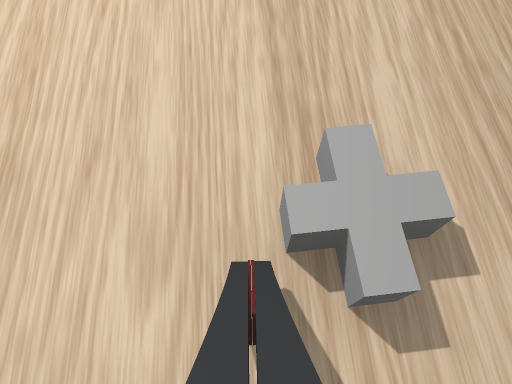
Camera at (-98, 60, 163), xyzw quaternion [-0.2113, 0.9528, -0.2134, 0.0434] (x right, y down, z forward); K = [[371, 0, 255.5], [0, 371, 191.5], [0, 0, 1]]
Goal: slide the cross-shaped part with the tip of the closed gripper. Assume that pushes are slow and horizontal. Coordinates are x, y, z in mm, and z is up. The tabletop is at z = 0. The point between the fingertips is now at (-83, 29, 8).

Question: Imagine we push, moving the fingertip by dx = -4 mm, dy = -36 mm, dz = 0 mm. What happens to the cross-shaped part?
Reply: It slides, and turns clockwise by about 20° (seen from above).

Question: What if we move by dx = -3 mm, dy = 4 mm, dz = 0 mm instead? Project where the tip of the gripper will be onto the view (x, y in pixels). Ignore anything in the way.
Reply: (253, 285)

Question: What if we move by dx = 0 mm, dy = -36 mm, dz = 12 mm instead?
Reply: (287, 191)
